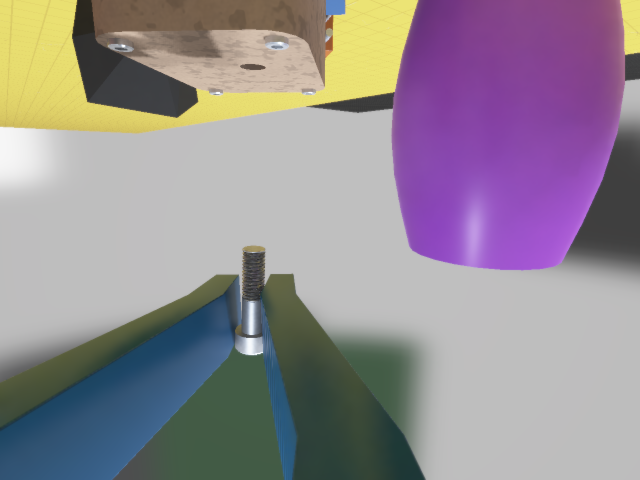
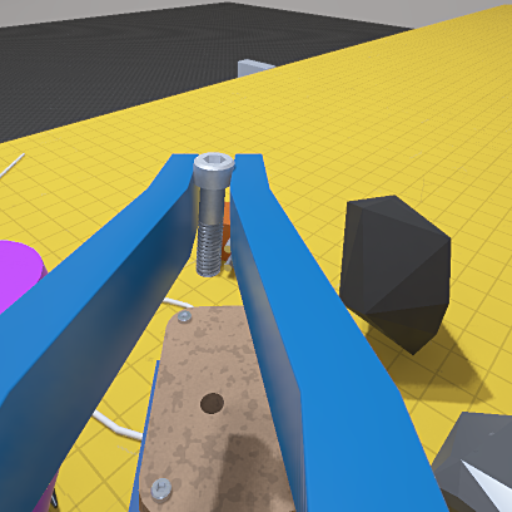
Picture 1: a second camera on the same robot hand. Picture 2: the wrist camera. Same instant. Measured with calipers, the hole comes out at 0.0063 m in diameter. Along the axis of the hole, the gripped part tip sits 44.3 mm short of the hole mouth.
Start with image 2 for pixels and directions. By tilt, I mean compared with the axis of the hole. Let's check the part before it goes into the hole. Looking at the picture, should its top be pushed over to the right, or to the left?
Left
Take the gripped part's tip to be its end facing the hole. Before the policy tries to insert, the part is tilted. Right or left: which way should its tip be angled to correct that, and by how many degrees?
Right, 3 degrees
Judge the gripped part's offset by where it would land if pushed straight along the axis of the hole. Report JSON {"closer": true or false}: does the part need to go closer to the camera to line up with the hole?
{"closer": false}
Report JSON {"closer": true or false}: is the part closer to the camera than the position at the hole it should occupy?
{"closer": true}
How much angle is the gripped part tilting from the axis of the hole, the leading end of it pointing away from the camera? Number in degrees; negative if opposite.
-1
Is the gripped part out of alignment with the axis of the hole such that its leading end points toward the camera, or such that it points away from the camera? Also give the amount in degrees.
toward, 1 degree
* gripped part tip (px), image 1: (254, 248)
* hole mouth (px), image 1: (252, 67)
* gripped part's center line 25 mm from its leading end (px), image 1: (252, 337)
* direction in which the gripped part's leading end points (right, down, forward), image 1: [0.06, -0.97, -0.24]
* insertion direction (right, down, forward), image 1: [0.01, -0.98, -0.21]
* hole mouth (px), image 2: (212, 403)
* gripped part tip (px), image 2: (208, 270)
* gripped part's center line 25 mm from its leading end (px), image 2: (213, 170)
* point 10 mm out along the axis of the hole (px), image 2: (212, 371)
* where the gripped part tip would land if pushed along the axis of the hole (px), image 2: (207, 426)
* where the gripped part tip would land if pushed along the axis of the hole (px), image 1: (248, 60)
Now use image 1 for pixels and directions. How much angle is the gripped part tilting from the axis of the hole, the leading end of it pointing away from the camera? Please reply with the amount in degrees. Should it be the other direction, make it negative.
-2
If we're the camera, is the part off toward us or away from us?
toward us
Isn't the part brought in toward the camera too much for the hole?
Yes
